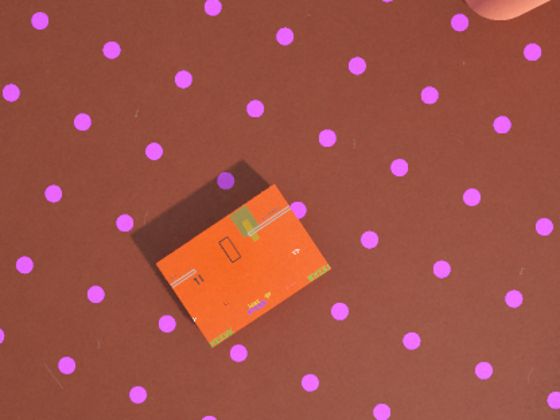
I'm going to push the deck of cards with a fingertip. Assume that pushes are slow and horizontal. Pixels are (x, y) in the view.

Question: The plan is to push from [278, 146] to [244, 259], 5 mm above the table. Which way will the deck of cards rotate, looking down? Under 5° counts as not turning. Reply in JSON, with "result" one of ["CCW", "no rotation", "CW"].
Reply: {"result": "CW"}
